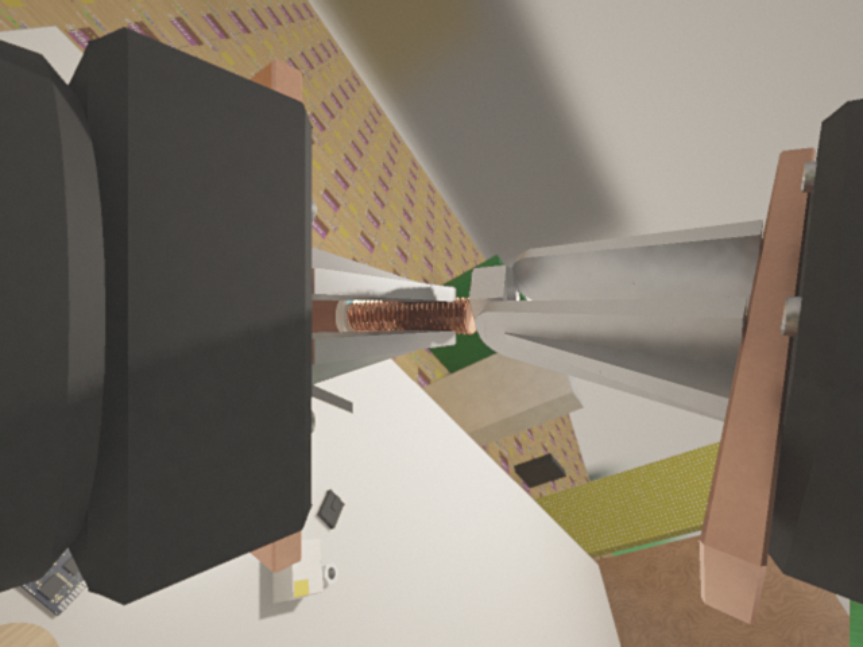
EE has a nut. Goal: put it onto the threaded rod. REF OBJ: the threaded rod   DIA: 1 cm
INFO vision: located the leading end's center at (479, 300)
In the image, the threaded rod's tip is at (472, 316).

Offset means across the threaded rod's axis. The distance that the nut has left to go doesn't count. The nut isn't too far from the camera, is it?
No, it isn't.
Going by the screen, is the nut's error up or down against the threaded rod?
The error is up on the screen.
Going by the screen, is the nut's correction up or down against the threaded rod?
The correction is down on the screen.
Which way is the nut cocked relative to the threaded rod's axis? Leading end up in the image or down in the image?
Down
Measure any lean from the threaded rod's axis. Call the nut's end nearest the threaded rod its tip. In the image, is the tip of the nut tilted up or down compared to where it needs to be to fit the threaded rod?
down
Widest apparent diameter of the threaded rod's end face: 35 px
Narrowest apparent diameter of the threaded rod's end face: 12 px
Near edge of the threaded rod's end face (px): (465, 316)
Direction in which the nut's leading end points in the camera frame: [-0.92, 0.05, 0.39]
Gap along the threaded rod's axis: 3.3 mm
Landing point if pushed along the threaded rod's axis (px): (468, 301)
